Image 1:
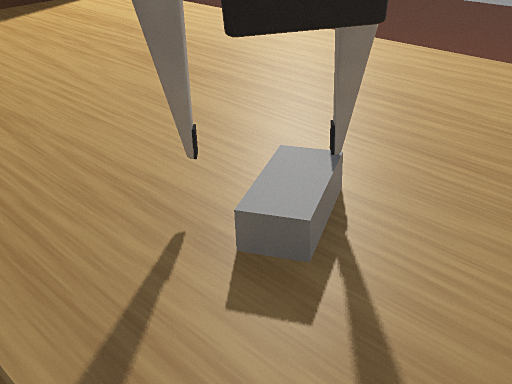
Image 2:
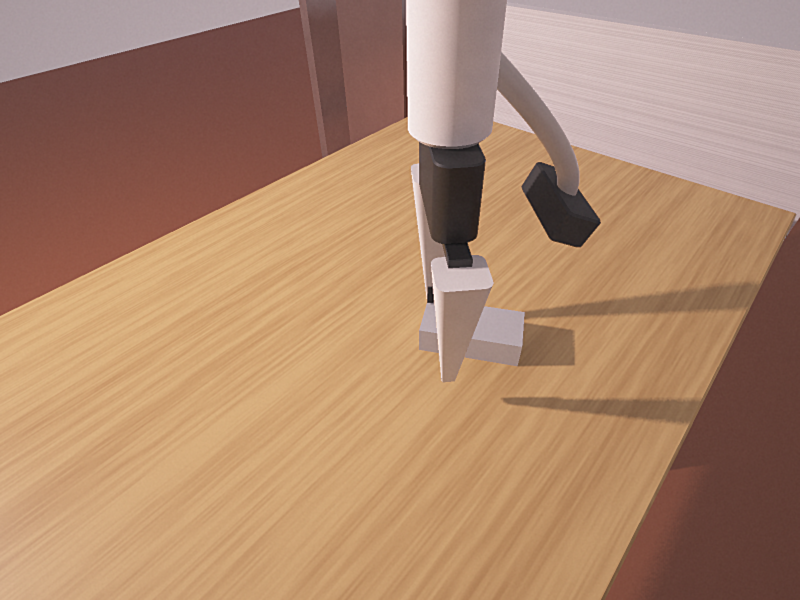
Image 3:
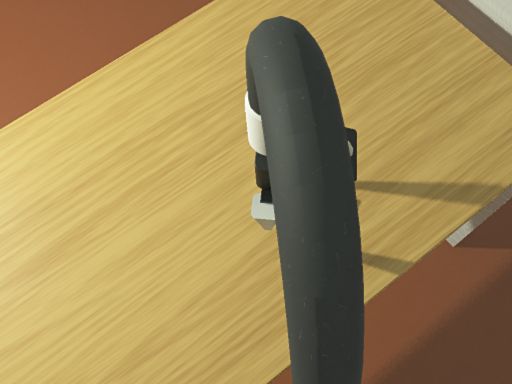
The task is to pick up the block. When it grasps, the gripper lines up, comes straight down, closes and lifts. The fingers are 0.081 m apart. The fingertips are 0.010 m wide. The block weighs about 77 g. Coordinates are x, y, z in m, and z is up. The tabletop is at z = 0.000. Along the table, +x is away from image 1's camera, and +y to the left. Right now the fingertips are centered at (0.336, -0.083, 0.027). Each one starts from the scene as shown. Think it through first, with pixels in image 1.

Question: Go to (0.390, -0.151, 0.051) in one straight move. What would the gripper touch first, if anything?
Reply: Path of the gripper's tip: (263, 153) to (362, 83)
Height above the table: 0.027 m to 0.051 m
Nothing is in the way.
Answer: Nothing

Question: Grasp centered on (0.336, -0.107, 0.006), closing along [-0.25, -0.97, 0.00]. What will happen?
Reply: Open fingertips: (239, 177) and (367, 188)
Their height above the table: 0.006 m
Way in: clear.
The fingers overlap it by 0.019 m from their tips.
Width at the pads: 0.039 m
Once gripped, the pads press on it head-on.
Weight: about 77 g
Center of mass: (293, 197), 0.031 m horizontally from the middle of where it's gripped
The pads can hold that.
Answer: It's held firmly, and lifts cleanly.

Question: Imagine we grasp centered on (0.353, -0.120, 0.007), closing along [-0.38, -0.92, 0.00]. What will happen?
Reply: Open fingertips: (263, 159) and (383, 177)
Their height above the table: 0.007 m
Way in: clear.
Between the pads: nothing. They close 0.003 m to the side of it.
Answer: The fingers miss it, and close on air.

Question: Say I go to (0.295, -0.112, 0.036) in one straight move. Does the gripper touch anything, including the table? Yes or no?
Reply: Path of the gripper's tip: (263, 153) to (316, 168)
Height above the table: 0.027 m to 0.036 m
Nothing is in the way.
Answer: No

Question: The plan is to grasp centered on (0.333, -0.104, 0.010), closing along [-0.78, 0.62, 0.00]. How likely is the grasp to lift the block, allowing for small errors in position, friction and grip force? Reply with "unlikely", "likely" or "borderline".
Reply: Open fingertips: (256, 205) and (332, 155)
Their height above the table: 0.010 m
Way in: a finger hits the block at (261, 185).
Answer: unlikely

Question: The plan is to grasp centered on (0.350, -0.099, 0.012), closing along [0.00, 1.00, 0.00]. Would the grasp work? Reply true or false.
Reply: Open fingertips: (224, 166) and (351, 162)
Their height above the table: 0.012 m
Way in: clear.
The fingers overlap it by 0.013 m from their tips.
They meet a corner or a slope.
That's too steep for friction to hold.
Answer: false

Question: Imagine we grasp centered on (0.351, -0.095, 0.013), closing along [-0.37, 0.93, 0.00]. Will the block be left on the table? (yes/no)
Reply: Open fingertips: (222, 175) and (337, 151)
Their height above the table: 0.013 m
Way in: clear.
The fingers overlap it by 0.012 m from their tips.
They meet a corner or a slope.
That's too steep for friction to hold.
Answer: yes
